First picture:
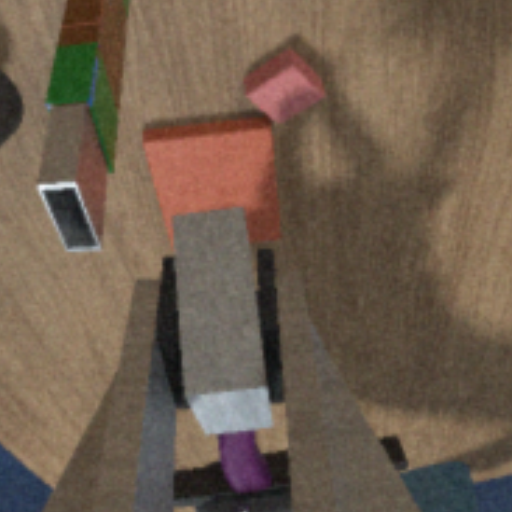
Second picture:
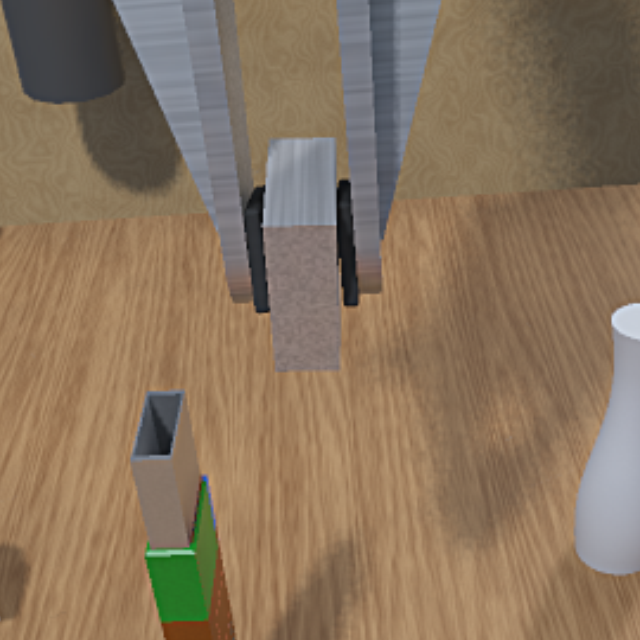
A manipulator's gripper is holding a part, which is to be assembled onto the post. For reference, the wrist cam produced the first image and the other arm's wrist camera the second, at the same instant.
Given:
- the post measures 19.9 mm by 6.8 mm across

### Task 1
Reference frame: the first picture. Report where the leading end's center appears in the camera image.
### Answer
(215, 247)
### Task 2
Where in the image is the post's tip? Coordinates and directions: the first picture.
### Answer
(70, 219)
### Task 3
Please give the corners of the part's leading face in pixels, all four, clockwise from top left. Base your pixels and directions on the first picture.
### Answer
(171, 214), (243, 205), (252, 274), (192, 281)
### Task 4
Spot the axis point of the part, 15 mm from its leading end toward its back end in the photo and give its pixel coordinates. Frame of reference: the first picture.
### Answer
(225, 336)
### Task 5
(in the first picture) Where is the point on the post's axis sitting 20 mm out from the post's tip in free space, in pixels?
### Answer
(60, 315)
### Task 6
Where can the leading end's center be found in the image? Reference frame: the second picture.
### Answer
(309, 325)
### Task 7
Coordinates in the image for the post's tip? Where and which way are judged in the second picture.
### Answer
(158, 423)
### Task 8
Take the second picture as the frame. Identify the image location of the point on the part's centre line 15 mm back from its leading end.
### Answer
(304, 248)
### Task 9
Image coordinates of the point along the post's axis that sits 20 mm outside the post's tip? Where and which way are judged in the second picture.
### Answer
(137, 321)
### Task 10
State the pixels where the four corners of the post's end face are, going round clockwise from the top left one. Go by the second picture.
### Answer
(146, 391), (185, 389), (171, 459), (129, 461)
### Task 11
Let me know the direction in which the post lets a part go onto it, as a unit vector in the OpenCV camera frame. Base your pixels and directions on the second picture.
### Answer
[0.06, 0.75, 0.66]
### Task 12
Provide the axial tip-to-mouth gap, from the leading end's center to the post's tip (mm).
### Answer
13.6 mm
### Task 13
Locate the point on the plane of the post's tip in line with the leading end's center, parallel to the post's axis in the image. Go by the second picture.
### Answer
(314, 393)
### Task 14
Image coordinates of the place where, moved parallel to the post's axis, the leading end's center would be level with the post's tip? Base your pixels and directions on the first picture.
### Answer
(212, 181)
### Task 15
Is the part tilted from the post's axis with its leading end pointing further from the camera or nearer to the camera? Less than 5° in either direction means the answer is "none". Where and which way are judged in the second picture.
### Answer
Further
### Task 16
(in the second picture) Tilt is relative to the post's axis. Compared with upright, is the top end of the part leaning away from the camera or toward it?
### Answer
toward
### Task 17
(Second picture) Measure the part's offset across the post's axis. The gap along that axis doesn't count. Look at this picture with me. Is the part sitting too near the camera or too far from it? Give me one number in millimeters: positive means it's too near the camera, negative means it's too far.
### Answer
-2.7 mm
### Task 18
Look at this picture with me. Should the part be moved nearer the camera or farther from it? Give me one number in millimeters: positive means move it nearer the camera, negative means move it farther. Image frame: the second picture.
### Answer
+2.7 mm
